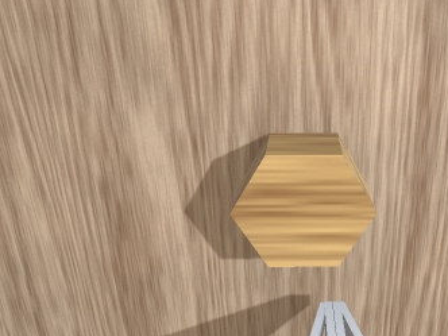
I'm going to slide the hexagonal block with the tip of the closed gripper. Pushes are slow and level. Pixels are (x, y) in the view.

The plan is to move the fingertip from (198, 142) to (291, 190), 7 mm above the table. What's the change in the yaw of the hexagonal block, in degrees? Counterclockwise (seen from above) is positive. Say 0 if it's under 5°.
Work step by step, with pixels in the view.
In the view, it goes mostly right.
The center of mass is at (303, 198).
The push's line passes through the center of mass.
Pushing right, through the center of mass, slides it with almost no turn.
Answer: 0
